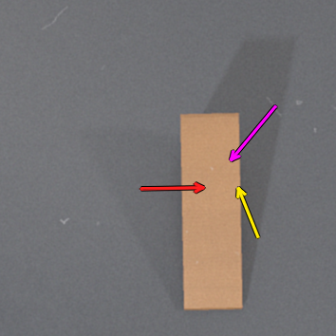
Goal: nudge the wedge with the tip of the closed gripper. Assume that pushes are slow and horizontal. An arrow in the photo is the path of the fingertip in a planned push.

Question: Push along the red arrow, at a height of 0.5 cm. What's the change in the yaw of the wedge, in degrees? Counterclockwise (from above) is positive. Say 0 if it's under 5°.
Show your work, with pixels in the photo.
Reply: The push goes from (141, 188) to (203, 187).
In the photo, it goes mostly right.
The center of mass is at (210, 193). Projected to the push's height, it's at (209, 200).
The push's line passes above the center of mass.
Pushing right, above the center of mass, turns it clockwise.
Answer: -18
